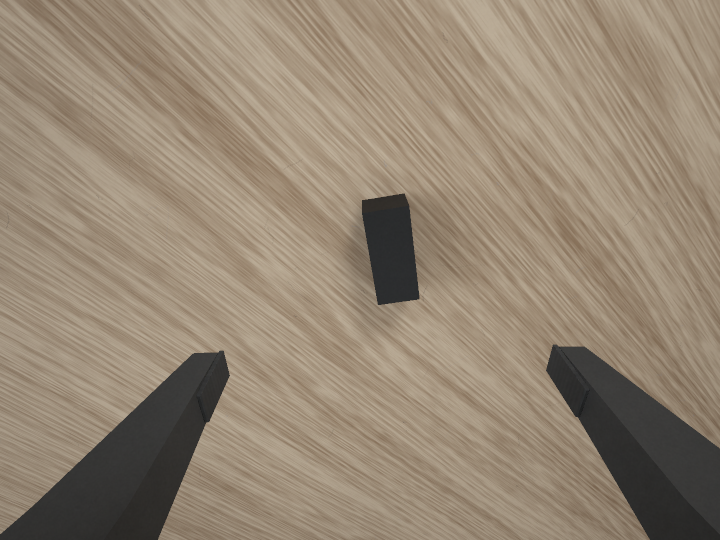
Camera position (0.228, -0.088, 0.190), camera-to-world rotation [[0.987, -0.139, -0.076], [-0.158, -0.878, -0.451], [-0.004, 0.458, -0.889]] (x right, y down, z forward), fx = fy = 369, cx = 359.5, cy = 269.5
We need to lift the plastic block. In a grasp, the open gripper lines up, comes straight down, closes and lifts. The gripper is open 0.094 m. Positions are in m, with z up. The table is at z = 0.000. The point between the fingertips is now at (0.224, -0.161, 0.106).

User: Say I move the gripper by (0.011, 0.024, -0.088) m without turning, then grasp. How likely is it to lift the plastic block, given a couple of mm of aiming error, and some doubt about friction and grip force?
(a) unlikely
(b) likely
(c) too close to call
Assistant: a

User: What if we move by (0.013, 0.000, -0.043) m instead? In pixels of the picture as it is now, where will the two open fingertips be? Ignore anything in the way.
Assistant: (294, 284) and (533, 279)

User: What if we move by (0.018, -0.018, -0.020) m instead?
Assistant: (309, 356) and (572, 352)
